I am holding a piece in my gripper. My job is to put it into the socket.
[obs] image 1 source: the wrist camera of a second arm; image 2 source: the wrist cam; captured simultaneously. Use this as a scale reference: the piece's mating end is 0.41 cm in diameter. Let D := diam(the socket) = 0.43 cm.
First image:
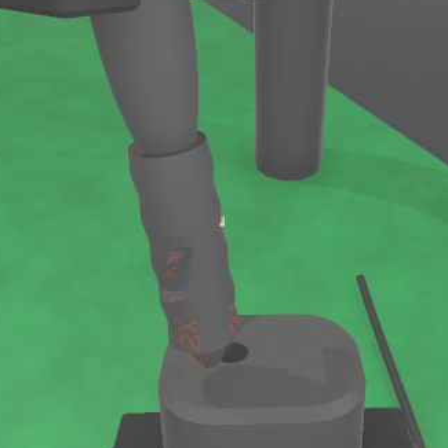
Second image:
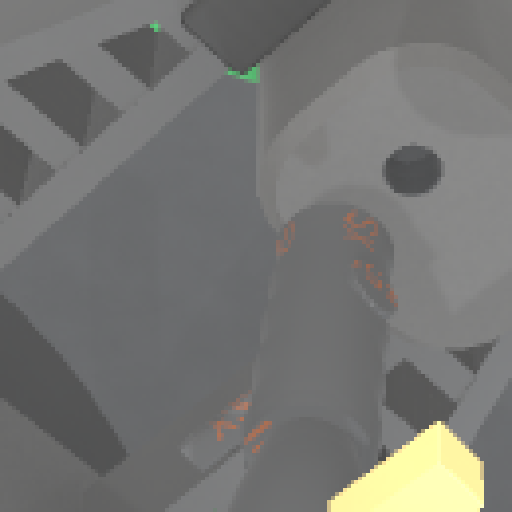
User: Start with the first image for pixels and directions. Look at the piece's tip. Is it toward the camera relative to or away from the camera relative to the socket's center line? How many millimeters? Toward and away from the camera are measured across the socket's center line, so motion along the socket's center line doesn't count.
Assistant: toward, 5.6 mm
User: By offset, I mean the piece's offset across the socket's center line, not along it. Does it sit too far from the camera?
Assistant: No.
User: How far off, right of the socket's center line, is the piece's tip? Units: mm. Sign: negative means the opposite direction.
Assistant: -2.6
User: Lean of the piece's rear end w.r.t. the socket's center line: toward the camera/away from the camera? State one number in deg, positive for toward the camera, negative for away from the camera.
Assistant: 2
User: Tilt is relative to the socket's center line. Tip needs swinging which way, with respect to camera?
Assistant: Toward the camera.
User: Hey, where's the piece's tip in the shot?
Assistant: (211, 362)
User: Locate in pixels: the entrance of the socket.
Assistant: (231, 351)
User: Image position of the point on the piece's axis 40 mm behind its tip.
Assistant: (143, 24)
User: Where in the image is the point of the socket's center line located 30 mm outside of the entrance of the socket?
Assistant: (223, 130)
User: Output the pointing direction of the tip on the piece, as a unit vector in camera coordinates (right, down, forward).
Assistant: [0.11, 0.89, 0.43]
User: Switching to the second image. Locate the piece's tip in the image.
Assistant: (339, 220)
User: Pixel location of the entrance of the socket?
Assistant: (412, 171)
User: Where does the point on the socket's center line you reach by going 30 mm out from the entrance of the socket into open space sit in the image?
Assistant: (454, 433)
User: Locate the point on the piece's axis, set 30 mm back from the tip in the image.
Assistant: (306, 478)
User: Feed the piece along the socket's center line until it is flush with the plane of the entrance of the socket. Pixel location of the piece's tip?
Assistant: (337, 200)
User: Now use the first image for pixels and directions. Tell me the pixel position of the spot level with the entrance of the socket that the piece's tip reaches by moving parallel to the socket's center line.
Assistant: (212, 381)
